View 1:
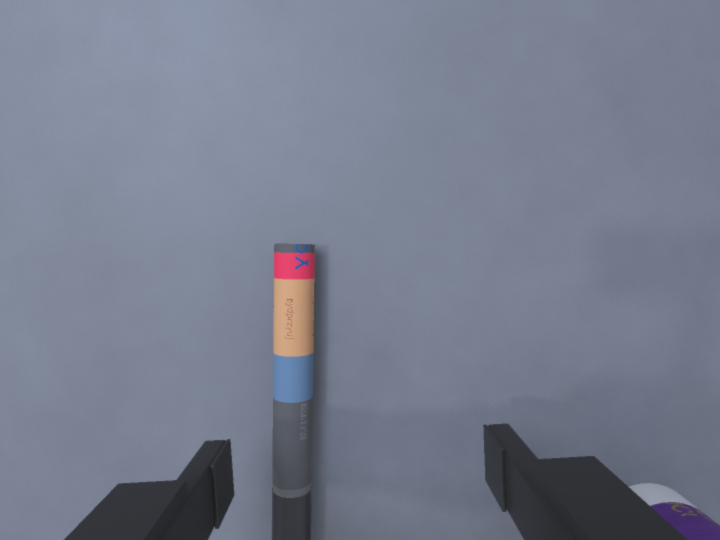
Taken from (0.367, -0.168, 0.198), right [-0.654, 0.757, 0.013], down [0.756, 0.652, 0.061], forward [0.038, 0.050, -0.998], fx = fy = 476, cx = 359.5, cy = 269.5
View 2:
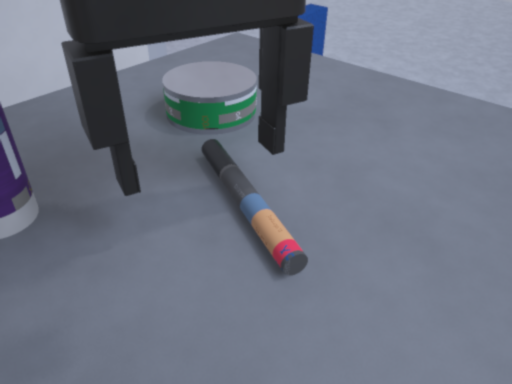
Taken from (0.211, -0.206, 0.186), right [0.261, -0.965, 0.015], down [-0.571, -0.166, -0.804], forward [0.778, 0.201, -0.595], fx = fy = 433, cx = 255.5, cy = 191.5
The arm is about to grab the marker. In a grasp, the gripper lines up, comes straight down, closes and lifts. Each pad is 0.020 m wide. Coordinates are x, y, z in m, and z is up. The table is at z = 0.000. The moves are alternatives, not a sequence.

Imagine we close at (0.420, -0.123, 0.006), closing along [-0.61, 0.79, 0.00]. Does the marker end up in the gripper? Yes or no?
Yes

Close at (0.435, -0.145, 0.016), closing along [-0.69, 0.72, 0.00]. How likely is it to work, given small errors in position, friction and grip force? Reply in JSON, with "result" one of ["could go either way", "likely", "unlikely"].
{"result": "unlikely"}

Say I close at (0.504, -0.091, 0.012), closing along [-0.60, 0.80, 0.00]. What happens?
The fingers miss it, and close on air.

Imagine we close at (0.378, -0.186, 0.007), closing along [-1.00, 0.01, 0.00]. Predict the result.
A finger catches its edge, and pushes it aside.

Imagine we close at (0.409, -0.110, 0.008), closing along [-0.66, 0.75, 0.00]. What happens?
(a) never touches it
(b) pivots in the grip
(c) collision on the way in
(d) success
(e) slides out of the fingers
c

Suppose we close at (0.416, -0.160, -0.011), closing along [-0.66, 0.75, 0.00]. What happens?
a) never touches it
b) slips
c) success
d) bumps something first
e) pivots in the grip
d

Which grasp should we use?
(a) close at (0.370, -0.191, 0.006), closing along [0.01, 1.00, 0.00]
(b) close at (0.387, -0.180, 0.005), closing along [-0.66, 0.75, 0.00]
(b)

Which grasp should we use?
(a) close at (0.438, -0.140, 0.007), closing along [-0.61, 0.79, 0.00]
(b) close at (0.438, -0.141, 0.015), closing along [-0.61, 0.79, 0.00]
(a)
